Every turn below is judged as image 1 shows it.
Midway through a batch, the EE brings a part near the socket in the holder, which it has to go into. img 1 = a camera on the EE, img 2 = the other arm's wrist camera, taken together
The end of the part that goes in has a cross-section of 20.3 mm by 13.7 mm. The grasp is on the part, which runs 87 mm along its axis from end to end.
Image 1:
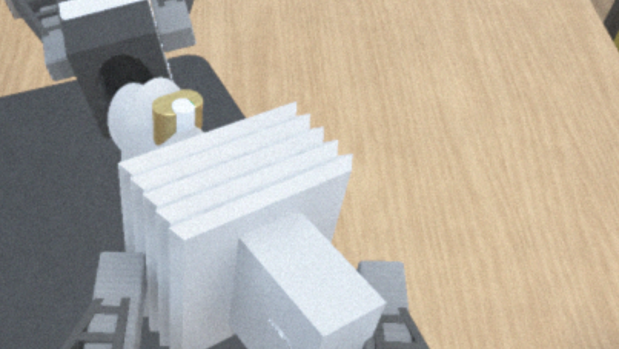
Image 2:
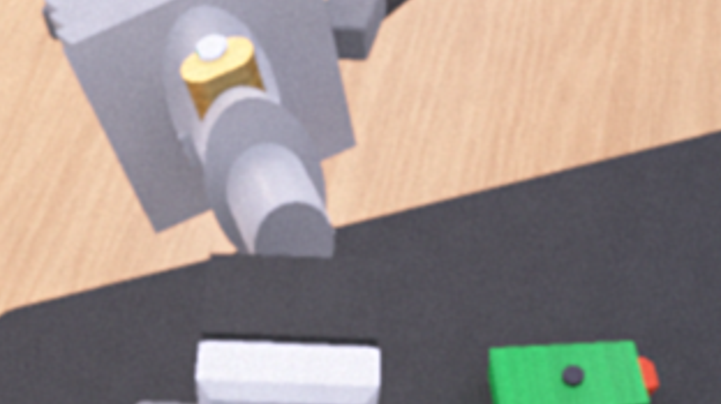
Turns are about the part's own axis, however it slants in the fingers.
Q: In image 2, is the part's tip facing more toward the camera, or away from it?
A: toward

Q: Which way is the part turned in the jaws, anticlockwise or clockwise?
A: clockwise

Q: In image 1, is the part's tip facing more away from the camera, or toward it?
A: away
